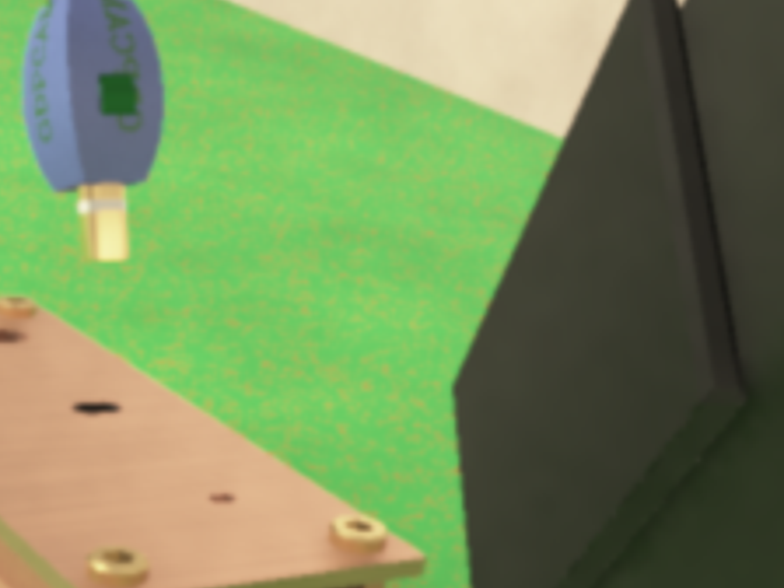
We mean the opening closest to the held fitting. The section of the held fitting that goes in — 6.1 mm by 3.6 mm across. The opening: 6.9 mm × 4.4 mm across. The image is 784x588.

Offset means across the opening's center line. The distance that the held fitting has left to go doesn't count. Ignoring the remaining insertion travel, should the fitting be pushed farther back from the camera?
Yes.

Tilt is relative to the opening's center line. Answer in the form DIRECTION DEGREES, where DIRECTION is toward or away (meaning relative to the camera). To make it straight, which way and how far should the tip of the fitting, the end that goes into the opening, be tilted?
away 19

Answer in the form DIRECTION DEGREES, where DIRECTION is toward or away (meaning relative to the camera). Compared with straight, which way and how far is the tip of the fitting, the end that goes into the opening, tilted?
toward 19

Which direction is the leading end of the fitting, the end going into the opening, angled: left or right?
right

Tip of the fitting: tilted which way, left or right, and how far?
10° to the right

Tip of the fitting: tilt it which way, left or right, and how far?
10° to the left
